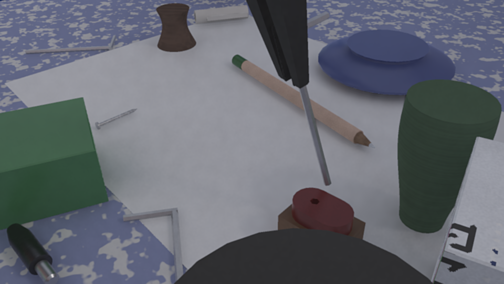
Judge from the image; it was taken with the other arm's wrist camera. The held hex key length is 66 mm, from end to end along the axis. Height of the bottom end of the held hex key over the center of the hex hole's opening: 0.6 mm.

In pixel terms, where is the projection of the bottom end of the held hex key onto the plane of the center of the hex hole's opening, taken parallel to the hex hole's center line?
[327, 185]
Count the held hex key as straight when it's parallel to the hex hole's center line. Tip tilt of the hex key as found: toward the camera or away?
As found, the tip is tilted 9.5° toward the camera.
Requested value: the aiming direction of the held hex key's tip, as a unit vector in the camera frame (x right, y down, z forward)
[0.28, 0.89, 0.36]
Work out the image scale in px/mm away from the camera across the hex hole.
1.7
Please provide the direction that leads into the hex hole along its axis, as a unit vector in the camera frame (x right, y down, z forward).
[0.01, 0.82, 0.57]
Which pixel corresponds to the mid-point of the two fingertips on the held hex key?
[294, 81]
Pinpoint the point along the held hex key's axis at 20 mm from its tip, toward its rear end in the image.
[316, 141]
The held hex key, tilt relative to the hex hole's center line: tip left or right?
Right
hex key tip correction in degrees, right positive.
-17.8
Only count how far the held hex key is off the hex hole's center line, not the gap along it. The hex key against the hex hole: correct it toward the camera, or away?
toward the camera
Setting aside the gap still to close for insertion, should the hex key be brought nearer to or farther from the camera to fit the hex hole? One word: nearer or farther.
nearer
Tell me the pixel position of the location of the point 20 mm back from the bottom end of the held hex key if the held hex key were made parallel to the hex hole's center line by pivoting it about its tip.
[332, 145]
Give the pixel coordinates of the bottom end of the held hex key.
[327, 184]
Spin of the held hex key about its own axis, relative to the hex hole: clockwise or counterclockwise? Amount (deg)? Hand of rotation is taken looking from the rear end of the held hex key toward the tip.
Unclear from this view: somewhere between 39.0° clockwise and 5.0° counterclockwise. I'd look again from closer, or from another side.
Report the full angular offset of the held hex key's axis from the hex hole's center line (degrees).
20.1
